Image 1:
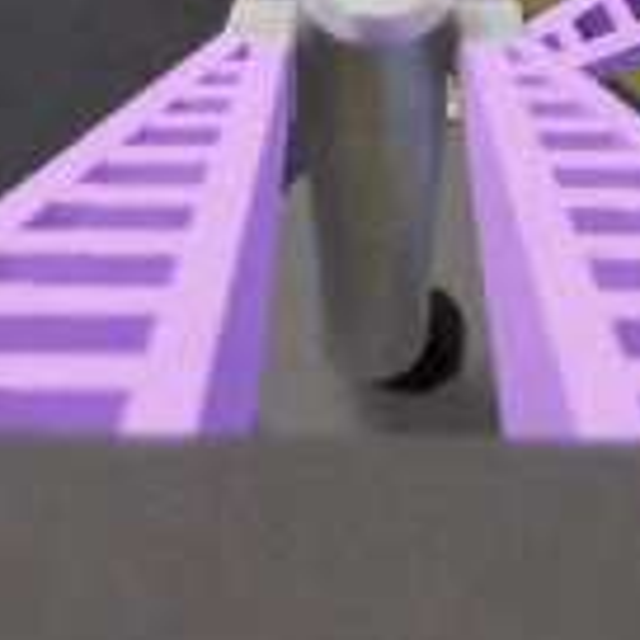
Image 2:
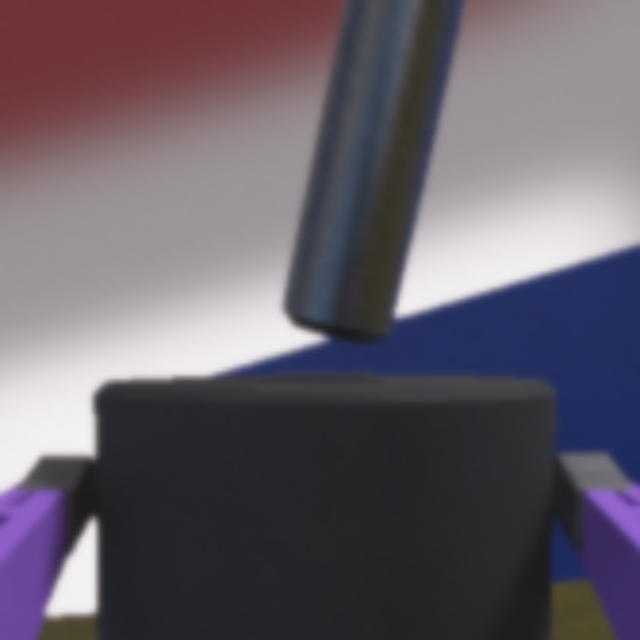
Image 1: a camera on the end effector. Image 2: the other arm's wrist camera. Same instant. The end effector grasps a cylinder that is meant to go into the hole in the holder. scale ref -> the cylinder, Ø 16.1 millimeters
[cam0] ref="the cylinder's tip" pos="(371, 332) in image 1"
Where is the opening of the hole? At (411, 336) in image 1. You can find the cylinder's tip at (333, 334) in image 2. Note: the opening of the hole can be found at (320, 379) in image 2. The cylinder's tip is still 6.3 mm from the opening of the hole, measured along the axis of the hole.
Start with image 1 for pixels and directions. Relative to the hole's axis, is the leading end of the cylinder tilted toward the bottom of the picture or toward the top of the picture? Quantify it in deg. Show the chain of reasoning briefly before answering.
Leading end at (371, 332)
50 mm back along its center line: (374, 162)
If it were straight, that would be at (370, 257)
The difference has a component of 97.1 px toward the top of the picture
At about 8.39 px/mm, that's 97.1 / 8.39 = 11.6 mm
Its rear end leans asin(11.6 / 50) = 13° that way, so its leading end points toward the bottom of the picture
Answer: 13 degrees down
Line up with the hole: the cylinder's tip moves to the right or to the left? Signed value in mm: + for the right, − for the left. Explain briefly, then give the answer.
Leading end at (371, 332), hole at (411, 336)
Gap along the axis ≈ 6.3 mm
Pushed straight in, it lands at (371, 340)
Its miss has a component of 39.9 px to the left
Scale that way ≈ 6.81 px/mm
Offset = 39.9 / 6.81 = 5.9 mm
Answer: 5.9
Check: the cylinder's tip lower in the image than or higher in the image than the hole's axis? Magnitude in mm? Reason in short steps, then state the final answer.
Leading end at (371, 332), hole at (411, 336)
Gap along the axis ≈ 6.3 mm
Pushed straight in, it lands at (371, 340)
Its miss has a component of 3.6 px toward the bottom of the picture
Scale that way ≈ 6.85 px/mm
Offset = 3.6 / 6.85 = 0.5 mm
Answer: 0.5 mm lower
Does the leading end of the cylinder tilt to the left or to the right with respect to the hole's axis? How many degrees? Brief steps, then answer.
Leading end at (371, 332)
50 mm back along its center line: (374, 162)
If it were straight, that would be at (370, 257)
The difference has a component of 4.8 px to the right
At about 8.58 px/mm, that's 4.8 / 8.58 = 0.6 mm
Its rear end leans asin(0.6 / 50) = 1° that way, so its leading end points to the left
Answer: 1 degree left
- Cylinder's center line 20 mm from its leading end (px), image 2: (363, 193)
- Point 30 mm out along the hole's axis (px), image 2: (320, 158)
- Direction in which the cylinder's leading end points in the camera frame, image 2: [-0.21, 0.96, 0.20]
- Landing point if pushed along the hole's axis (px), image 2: (333, 378)
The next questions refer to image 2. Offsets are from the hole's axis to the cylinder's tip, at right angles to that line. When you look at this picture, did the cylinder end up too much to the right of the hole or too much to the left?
right
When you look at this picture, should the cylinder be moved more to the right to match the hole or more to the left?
left
